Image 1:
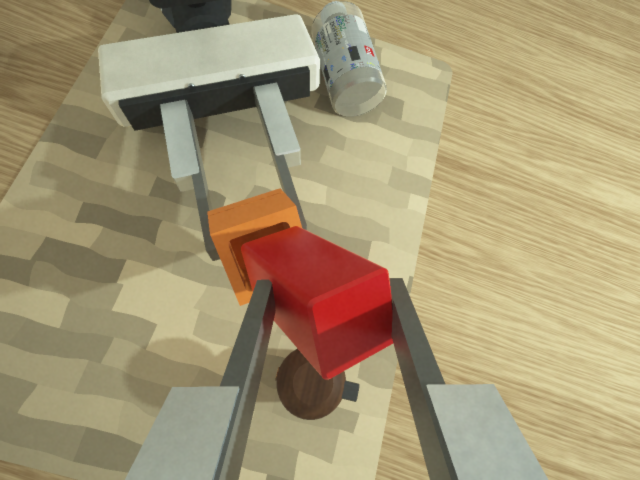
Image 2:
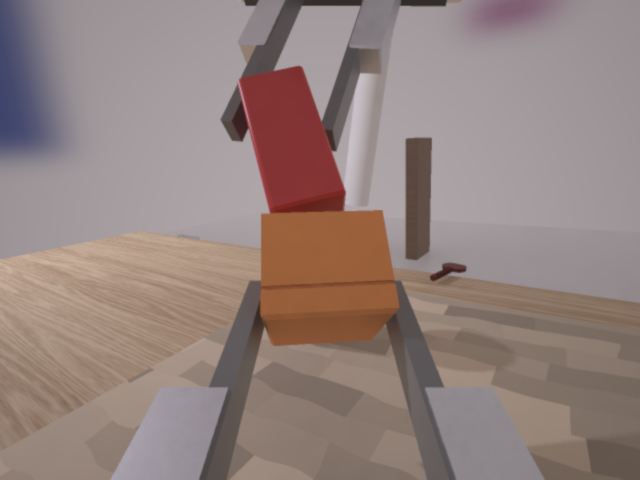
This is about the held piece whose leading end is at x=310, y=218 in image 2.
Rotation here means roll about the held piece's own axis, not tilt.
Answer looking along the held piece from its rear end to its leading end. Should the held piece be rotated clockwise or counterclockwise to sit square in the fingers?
Clockwise
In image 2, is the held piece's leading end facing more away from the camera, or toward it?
Toward
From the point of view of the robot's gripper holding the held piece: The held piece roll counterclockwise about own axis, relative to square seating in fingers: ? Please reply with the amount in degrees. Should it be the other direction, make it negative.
10
